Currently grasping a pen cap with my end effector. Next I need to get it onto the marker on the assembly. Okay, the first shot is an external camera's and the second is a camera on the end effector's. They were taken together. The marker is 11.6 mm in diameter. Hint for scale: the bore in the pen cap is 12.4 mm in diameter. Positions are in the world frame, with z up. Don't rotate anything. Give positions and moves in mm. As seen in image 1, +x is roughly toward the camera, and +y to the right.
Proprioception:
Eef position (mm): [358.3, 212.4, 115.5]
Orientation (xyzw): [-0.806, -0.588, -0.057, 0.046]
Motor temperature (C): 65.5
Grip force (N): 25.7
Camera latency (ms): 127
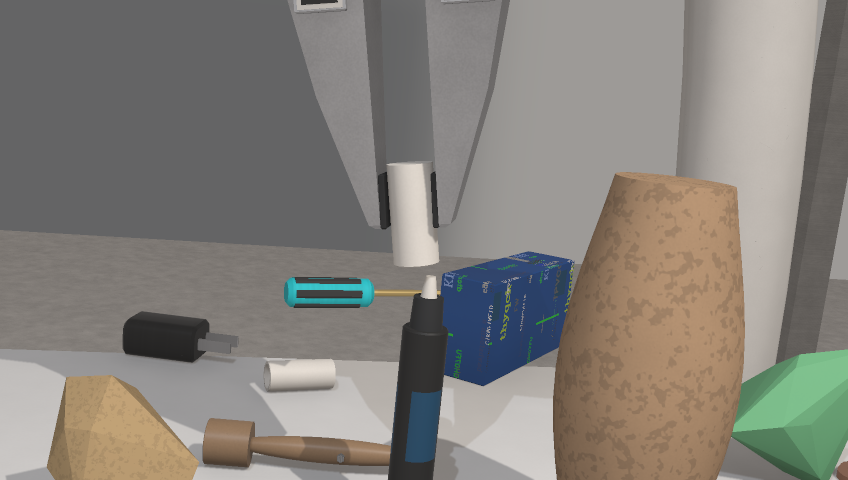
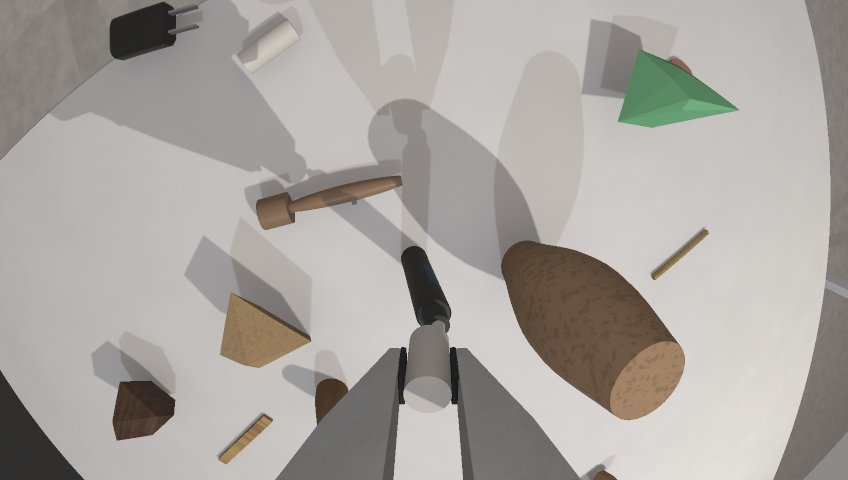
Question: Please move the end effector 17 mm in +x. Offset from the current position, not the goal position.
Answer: [17.0, 0.0, 0.0]
